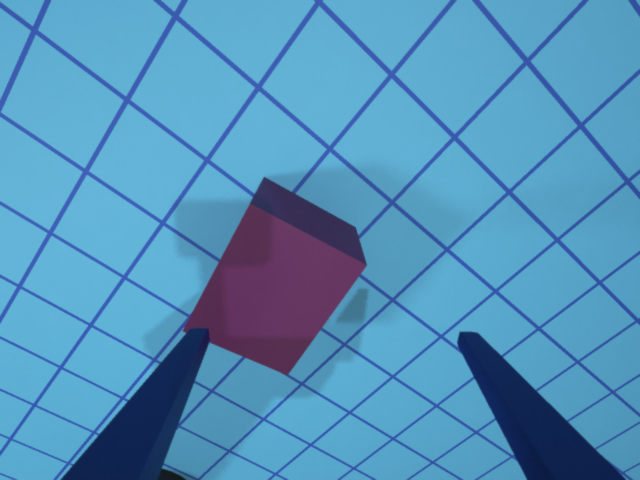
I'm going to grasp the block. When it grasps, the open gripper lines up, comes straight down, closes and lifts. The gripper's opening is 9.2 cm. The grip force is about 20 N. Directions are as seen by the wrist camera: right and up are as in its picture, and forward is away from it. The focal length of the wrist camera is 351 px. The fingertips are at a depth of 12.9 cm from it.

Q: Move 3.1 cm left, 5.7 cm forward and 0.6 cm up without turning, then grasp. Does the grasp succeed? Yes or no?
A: Yes
